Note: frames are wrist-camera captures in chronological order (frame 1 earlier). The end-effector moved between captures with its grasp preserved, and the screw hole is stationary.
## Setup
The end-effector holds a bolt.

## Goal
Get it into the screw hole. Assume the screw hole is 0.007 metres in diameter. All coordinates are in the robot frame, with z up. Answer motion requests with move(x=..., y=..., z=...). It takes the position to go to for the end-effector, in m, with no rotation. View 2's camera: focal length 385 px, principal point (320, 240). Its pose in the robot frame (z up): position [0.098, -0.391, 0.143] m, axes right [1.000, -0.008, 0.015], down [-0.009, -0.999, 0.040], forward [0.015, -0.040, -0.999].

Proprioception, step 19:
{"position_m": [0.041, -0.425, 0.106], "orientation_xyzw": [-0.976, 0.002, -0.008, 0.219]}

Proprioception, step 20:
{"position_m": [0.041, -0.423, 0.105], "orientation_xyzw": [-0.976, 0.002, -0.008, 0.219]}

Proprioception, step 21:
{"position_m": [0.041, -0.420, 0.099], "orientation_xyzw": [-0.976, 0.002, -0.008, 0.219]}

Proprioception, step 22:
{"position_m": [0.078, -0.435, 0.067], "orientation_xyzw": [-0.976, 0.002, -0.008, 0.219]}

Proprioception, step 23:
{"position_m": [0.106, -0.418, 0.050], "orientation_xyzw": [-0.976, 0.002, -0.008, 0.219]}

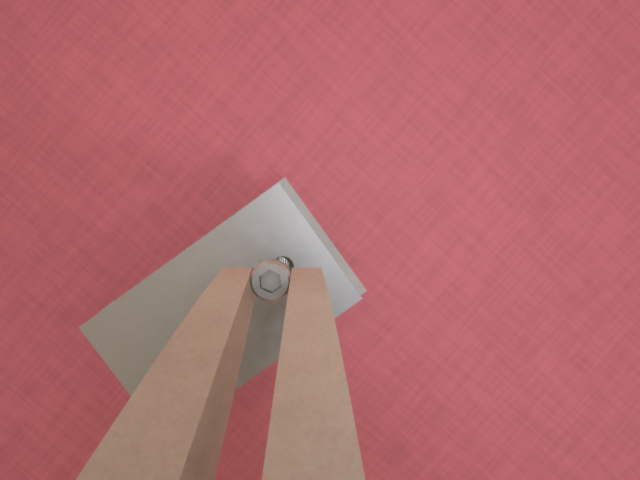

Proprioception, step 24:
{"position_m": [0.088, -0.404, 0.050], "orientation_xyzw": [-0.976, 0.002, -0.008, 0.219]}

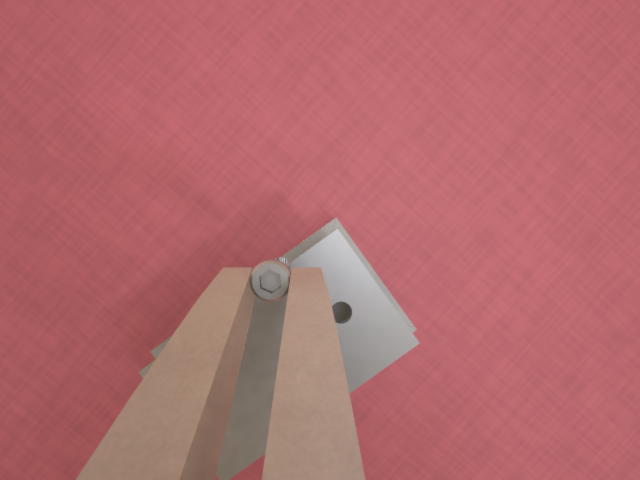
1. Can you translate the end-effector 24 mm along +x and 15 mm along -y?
move(x=0.112, y=-0.419, z=0.050)

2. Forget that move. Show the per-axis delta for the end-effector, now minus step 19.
[0.047, 0.021, -0.056]
